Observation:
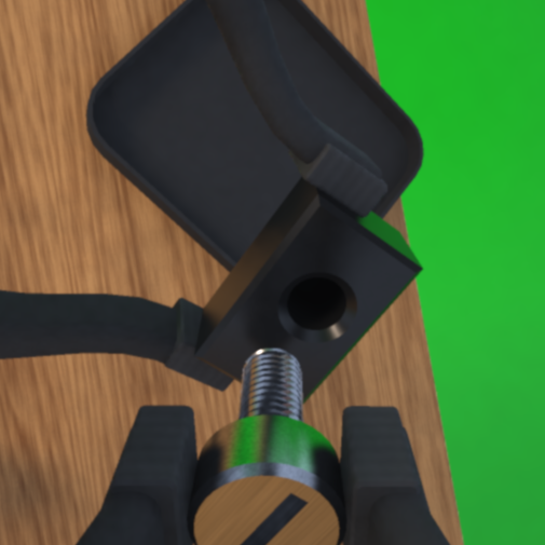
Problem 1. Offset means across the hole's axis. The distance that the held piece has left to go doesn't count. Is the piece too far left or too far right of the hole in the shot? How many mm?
Left, 10.6 mm
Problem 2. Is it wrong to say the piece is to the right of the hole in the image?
Yes
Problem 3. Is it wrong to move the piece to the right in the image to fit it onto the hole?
No
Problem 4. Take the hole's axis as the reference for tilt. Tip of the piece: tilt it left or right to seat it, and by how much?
Left by 2°
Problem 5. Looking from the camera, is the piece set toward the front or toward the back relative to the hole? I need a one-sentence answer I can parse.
It is set toward the back.
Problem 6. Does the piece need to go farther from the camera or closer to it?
Closer to the camera, by 8.7 mm.
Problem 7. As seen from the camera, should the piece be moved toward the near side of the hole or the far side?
near
